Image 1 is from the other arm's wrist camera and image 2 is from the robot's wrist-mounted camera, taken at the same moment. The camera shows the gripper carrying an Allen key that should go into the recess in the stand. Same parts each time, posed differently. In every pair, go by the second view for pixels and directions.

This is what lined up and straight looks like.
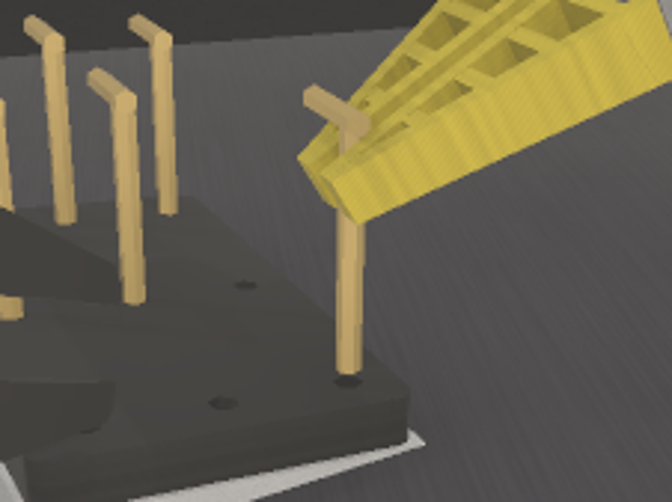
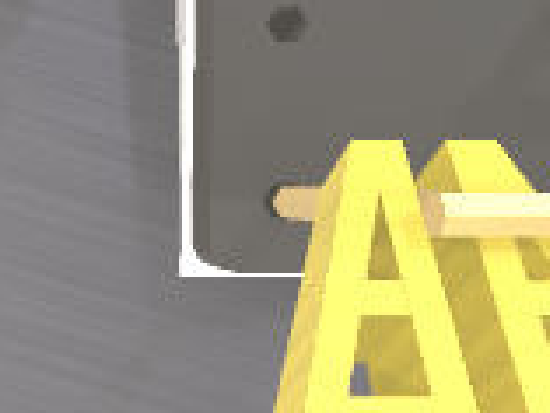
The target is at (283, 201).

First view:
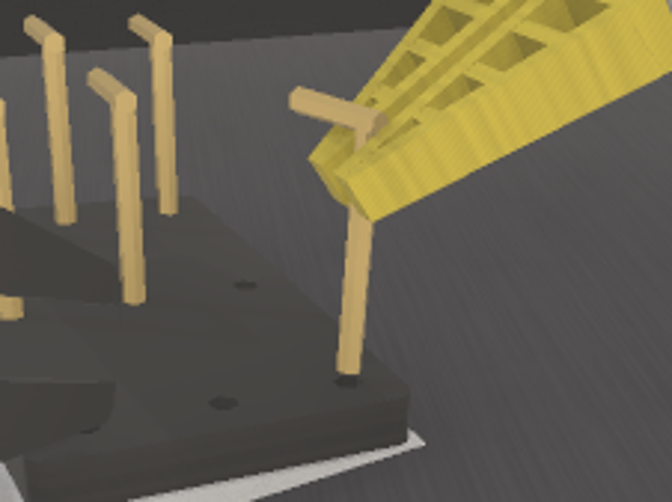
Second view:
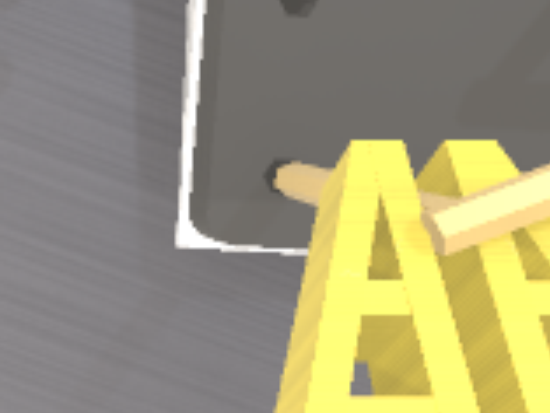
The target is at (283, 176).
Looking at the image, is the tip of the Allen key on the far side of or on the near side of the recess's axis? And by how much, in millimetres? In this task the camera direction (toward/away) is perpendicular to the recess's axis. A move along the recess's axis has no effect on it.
far side, 0.2 mm
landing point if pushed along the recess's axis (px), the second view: (285, 178)

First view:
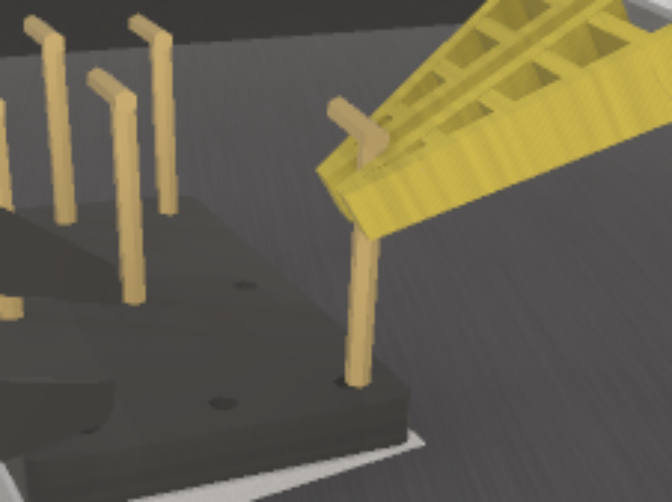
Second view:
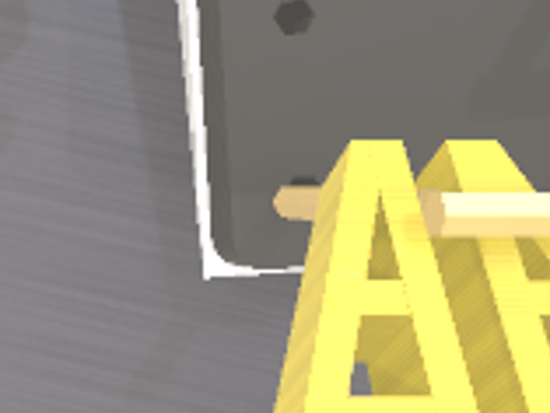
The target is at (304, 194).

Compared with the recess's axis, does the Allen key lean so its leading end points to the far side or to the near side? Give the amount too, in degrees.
far side, 2 degrees

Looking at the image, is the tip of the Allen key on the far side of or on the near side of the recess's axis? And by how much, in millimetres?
near side, 1.9 mm
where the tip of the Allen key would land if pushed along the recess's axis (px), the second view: (287, 201)

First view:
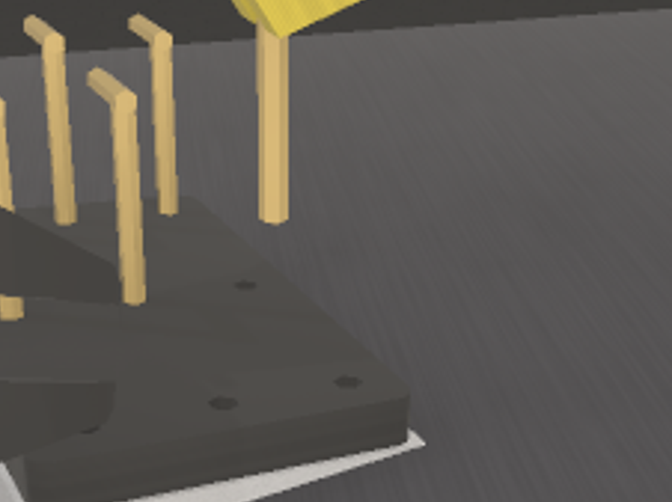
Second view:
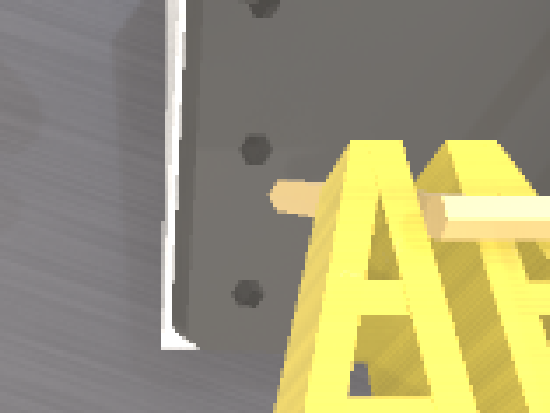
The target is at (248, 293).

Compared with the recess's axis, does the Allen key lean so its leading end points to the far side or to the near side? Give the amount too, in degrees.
far side, 1 degree

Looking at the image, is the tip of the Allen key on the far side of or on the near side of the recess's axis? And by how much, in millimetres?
near side, 10.0 mm
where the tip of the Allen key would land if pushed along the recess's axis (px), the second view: (203, 185)

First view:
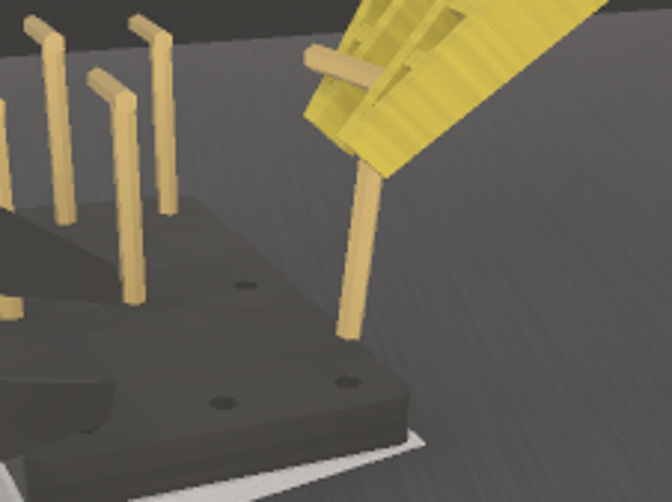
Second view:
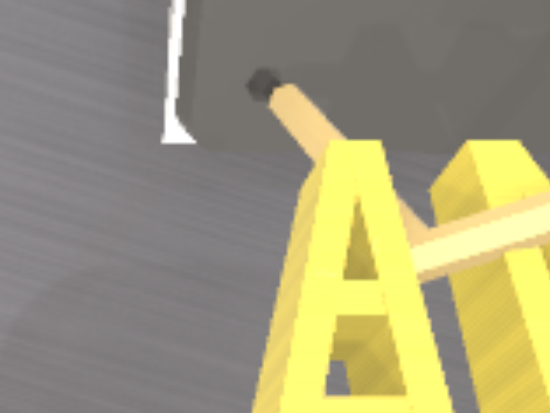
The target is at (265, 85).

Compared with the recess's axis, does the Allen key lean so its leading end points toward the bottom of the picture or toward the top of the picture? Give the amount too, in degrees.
up, 6 degrees

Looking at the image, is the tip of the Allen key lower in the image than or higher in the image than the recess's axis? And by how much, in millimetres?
higher, 0.1 mm
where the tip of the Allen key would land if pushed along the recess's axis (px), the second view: (264, 84)
